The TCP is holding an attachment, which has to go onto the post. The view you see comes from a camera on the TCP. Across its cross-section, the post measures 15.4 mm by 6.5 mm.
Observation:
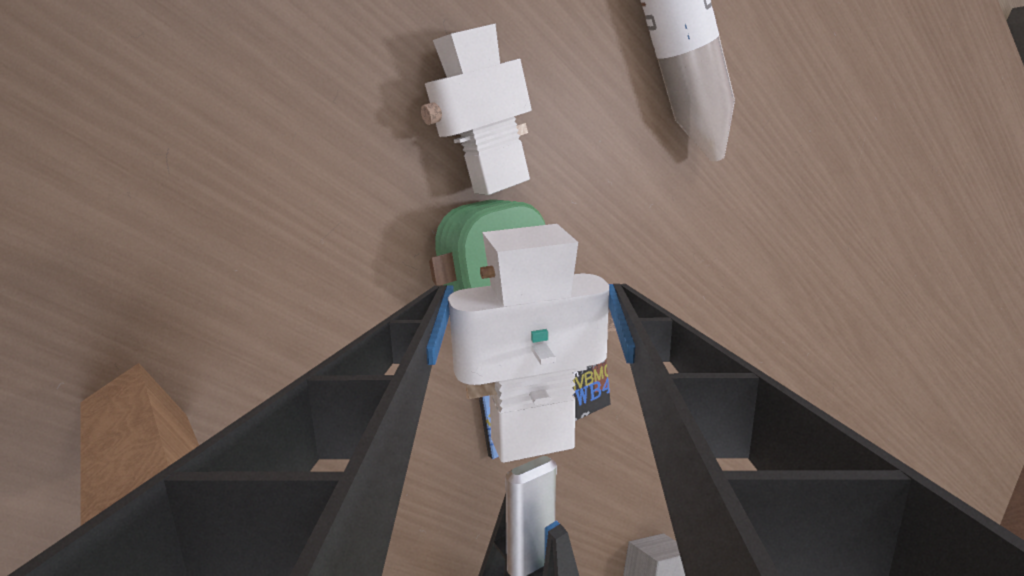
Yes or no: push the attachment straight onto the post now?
No. Swing the attachment's rear end 2° away from the viewer, pivoting on its leading end. Turn it 18° anticlockwise, as seen from its rear end. Move the attachment 2 mm toward the viewer. Then push it straight on.
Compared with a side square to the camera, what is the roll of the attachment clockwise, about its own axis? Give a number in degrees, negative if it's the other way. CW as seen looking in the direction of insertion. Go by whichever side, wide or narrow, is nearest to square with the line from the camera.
-17
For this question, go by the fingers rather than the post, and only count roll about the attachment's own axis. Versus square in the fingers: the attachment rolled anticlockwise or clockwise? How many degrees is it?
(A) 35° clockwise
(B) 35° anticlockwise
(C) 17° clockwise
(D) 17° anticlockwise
D
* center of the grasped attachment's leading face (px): [532, 443]
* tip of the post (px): [531, 465]
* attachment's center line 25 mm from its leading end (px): [531, 362]
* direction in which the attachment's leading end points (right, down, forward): [0.03, 0.92, 0.40]
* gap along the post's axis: 6 mm
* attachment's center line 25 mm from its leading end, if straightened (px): [532, 360]
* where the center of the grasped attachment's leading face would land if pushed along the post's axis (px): [532, 461]
